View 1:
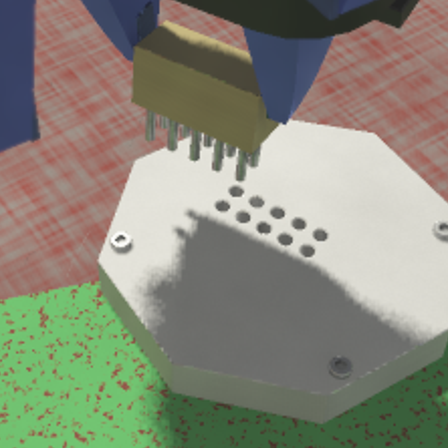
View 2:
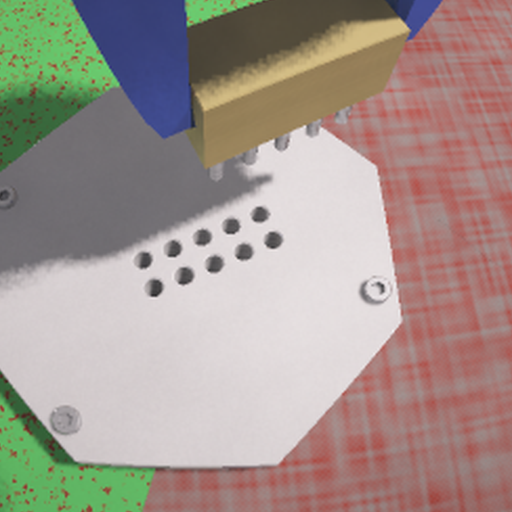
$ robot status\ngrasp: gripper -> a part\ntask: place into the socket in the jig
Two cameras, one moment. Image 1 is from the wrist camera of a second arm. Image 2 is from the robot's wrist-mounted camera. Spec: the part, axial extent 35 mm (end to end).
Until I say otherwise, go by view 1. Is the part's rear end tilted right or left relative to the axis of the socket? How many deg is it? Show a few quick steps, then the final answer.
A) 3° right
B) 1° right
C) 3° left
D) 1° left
Leading end at (201, 151)
30 mm back along its center line: (209, 70)
If it were straight, that would be at (202, 77)
The difference has a component of 6.4 px right
At about 3.51 px/mm, that's 6.4 / 3.51 = 1.8 mm
Its rear end leans asin(1.8 / 30) = 3° that way, so its leading end points left
=> A

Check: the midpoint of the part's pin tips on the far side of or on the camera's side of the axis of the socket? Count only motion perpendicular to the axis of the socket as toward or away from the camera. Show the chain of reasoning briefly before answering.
View 1: leading end at (201, 151), socket at (271, 220)
View 2: leading end at (272, 131), socket at (207, 249)
Let g be the gap along the axis, d the offset away from view 1's camera, and s the offset to the right in view 1
s ≈ -23.1 mm
In view 1 it looks 18.9 mm out along the axis: 0.66 g + 0.75 d + 0.04 s = 18.9
In view 2 it looks 23.6 mm out along the axis: 0.42 g - 0.65 d - 0.64 s = 23.6
Solving: g = 26.2 mm, d = 3.4 mm
=> far side

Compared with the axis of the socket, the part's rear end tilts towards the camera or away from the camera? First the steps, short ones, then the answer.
If it were straight, the part would be seen about 45° from end-on
It's seen about 51° from end-on
Its rear end leans 51 - 45 = 6° away from the camera, so its leading end points towards the camera
=> away

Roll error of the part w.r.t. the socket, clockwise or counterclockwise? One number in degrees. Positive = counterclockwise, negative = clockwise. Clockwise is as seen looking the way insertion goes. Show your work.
Across its leading end, its midline runs from (152, 130) to (251, 173)
Matched to the socket, that would run from (155, 128) to (248, 175)
So it's rolled about 4° counterclockwise
=> 4

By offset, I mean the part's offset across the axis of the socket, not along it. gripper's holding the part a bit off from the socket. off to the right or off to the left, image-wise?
to the left

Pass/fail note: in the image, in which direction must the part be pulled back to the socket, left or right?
Right

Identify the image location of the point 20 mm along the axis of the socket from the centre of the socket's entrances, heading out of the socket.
(275, 177)

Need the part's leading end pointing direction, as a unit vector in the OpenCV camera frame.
[-0.05, 0.74, 0.67]

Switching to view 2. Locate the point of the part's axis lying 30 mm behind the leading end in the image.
(287, 47)

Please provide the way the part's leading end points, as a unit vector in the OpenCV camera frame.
[-0.10, 0.46, 0.88]

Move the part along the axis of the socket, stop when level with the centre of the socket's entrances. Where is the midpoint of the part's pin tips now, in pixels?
(269, 190)

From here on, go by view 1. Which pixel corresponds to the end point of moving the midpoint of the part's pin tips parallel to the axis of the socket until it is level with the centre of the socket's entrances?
(199, 208)
